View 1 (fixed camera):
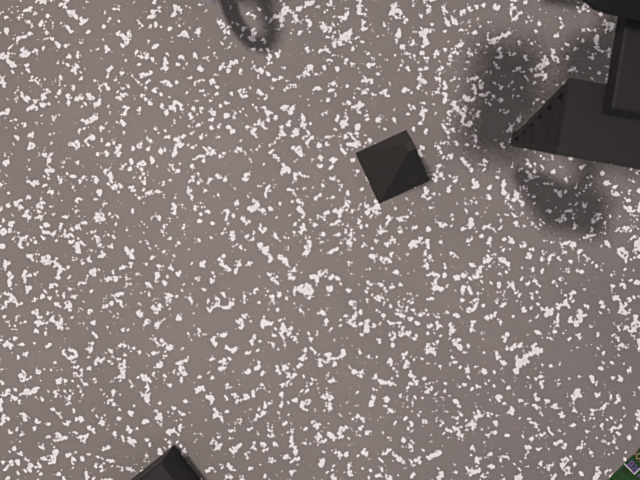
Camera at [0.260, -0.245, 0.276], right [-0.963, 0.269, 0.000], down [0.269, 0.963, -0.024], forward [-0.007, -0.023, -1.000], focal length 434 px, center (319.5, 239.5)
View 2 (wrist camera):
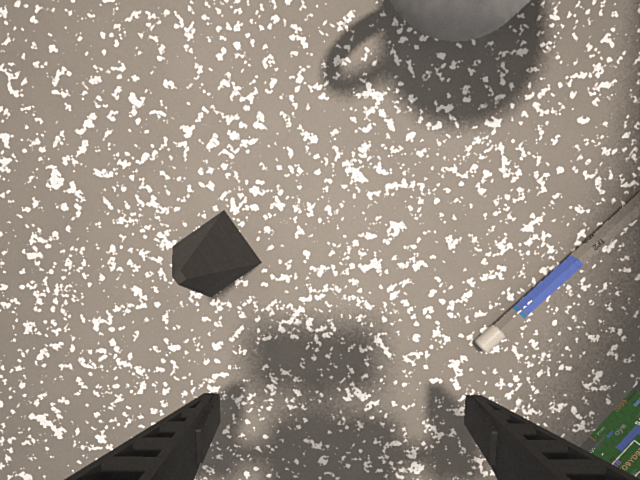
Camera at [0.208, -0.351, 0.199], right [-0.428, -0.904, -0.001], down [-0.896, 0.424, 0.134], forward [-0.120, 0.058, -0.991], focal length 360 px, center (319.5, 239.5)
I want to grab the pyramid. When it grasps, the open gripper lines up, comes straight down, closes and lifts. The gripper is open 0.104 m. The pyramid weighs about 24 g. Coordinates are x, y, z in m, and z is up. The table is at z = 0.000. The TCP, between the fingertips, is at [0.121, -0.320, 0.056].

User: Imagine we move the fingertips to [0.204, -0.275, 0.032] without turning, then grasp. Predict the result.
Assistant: It's held firmly, and lifts cleanly.

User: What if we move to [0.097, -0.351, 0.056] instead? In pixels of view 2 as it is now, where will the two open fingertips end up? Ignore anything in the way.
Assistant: [308, 425] and [550, 427]

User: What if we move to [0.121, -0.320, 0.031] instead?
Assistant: [234, 376] and [443, 378]
